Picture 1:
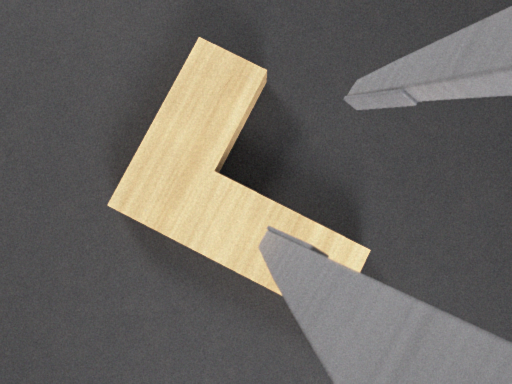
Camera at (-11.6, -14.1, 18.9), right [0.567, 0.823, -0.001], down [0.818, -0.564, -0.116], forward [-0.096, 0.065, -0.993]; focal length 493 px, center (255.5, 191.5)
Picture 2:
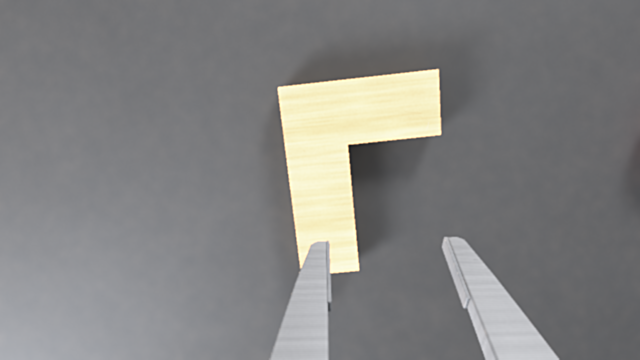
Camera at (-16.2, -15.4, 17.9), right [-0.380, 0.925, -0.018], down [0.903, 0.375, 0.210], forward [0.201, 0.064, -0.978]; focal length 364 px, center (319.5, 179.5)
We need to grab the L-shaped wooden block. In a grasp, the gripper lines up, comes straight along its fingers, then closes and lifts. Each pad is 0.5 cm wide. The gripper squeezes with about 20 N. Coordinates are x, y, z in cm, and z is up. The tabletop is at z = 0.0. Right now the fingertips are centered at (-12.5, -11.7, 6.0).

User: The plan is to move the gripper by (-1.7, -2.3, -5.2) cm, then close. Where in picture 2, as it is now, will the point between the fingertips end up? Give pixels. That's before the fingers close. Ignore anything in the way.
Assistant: (338, 151)

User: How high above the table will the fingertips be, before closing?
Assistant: 0.8 cm

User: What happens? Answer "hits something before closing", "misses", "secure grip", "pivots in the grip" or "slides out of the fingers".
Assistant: hits something before closing
